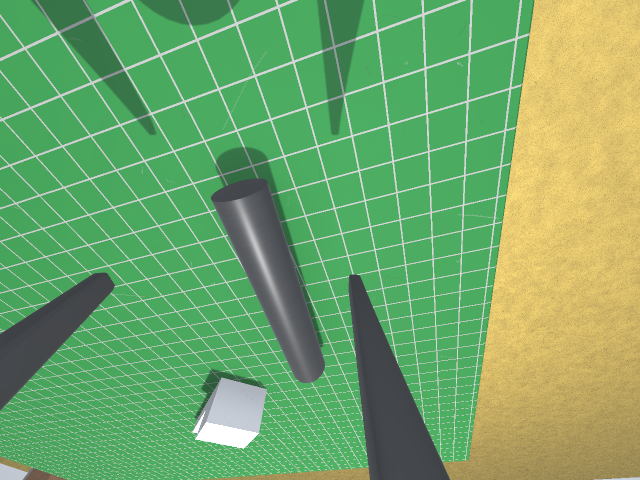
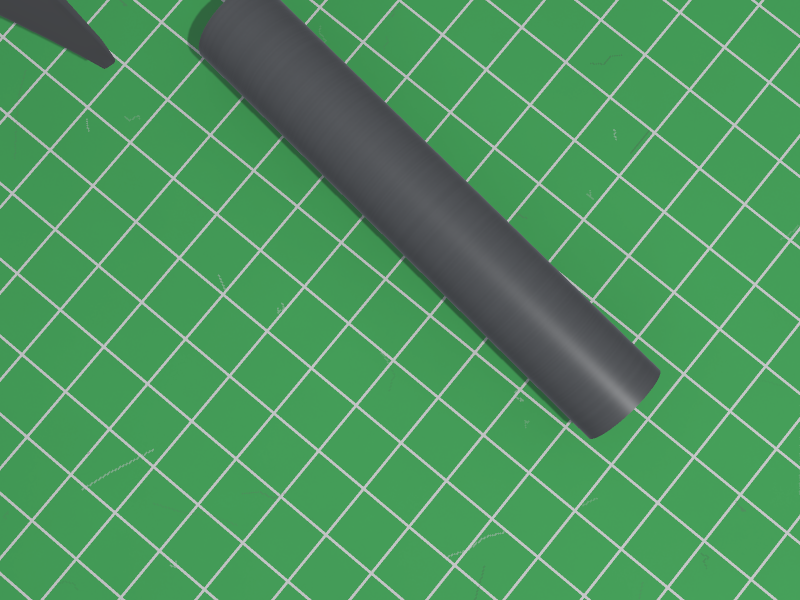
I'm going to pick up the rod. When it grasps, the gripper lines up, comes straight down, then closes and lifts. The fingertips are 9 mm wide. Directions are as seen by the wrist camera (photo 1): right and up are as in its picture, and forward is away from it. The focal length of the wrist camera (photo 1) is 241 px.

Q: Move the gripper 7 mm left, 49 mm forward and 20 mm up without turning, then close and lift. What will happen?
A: It slips out of the fingers as they lift.

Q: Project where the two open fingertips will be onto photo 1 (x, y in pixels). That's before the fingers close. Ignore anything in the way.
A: (169, 234) and (328, 235)

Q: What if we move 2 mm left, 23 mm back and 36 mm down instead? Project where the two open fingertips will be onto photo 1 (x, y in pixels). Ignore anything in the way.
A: (43, 402) and (351, 406)

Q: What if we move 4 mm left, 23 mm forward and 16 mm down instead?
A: (142, 303) and (336, 304)

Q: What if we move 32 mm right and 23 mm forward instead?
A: (212, 272) and (406, 273)

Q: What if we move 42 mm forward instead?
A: (172, 267) and (339, 269)

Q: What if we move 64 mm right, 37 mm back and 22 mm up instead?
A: (231, 221) and (612, 222)
